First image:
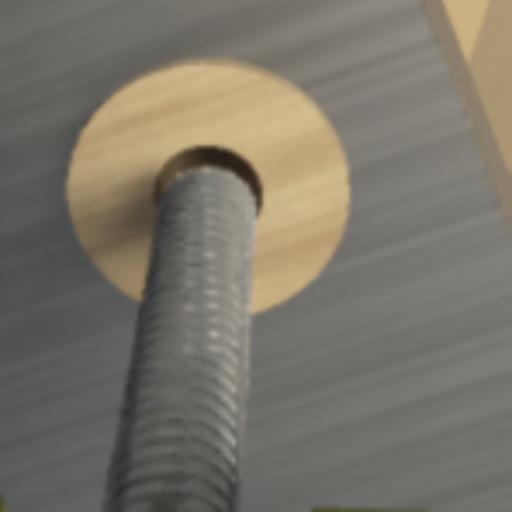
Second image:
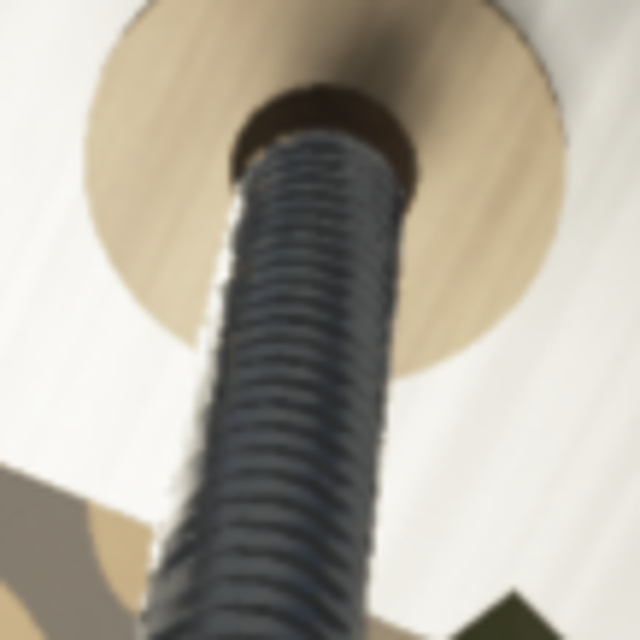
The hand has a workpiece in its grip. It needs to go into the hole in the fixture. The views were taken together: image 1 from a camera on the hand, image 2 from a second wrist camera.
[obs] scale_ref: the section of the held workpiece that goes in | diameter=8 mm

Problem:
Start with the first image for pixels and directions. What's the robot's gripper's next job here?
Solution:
It's lined up and straight, so push it straight in.
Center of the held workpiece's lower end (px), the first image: [207, 208]
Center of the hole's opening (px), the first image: [208, 195]
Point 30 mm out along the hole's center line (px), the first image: [180, 421]
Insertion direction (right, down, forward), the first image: [0.02, -0.29, 0.96]
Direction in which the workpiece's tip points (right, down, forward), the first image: [0.02, -0.29, 0.96]
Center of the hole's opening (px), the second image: [323, 172]
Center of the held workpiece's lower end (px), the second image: [321, 205]
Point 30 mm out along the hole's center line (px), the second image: [264, 535]
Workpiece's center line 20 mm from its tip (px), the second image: [284, 437]
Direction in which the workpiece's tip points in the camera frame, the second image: [0.01, -0.30, 0.95]
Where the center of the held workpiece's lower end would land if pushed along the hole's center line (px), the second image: [326, 178]
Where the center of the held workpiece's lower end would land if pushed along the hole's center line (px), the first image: [209, 192]
